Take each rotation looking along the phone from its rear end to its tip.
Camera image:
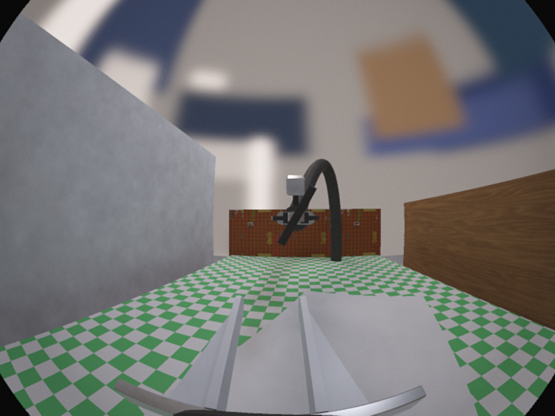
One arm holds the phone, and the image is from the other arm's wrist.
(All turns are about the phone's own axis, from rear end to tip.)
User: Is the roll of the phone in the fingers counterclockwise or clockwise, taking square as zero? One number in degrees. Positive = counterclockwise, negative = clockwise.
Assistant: 30

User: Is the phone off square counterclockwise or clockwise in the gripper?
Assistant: Counterclockwise
